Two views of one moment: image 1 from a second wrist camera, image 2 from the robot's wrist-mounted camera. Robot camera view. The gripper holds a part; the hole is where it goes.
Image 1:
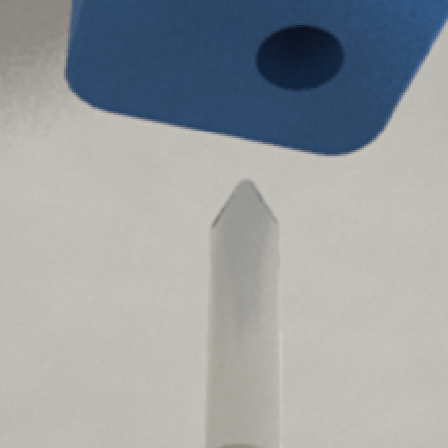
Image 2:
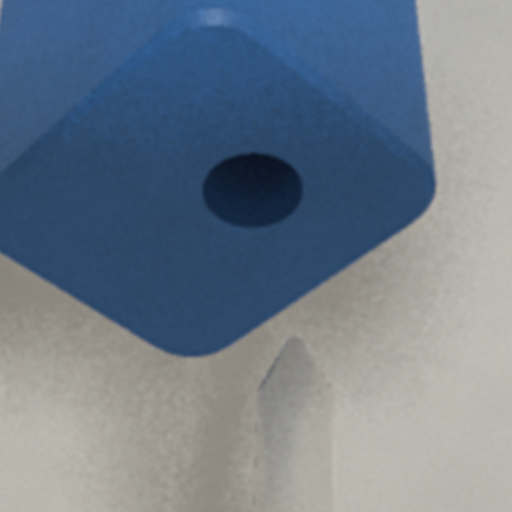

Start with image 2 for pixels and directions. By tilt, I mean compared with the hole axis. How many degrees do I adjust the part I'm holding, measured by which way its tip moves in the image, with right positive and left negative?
-2°
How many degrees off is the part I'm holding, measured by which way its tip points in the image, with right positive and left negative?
2°
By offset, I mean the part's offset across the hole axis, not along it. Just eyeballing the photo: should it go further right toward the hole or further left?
It should go further left.
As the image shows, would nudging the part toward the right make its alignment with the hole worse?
Yes
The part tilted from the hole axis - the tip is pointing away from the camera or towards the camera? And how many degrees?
0°
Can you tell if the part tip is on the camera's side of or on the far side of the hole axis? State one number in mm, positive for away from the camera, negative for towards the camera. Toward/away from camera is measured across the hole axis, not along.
9.8
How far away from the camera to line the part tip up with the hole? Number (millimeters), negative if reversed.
-9.8
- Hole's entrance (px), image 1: [299, 58]
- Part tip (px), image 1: [246, 185]
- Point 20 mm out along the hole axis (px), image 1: [305, 185]
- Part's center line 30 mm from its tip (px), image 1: [243, 395]
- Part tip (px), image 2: [295, 343]
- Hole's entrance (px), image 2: [252, 191]
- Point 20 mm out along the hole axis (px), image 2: [254, 336]
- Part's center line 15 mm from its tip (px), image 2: [294, 457]
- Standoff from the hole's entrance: 12.6 mm
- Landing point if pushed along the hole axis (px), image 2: [293, 256]
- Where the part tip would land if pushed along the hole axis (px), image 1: [245, 108]
